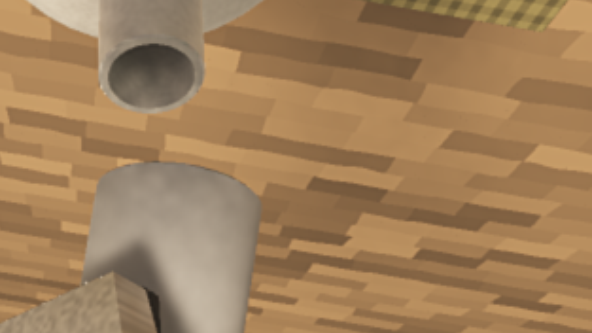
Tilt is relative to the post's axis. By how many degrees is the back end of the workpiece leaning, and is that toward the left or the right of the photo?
10°, toward the left.

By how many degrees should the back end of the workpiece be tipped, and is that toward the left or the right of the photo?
10°, toward the right.

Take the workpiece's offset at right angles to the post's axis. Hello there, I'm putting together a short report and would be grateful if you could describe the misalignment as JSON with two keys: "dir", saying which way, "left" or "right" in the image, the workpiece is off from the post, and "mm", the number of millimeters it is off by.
{"dir": "right", "mm": 2.4}

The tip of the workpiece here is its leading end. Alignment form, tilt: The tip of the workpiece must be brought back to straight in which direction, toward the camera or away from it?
The tip must be brought back 11° away from the camera.
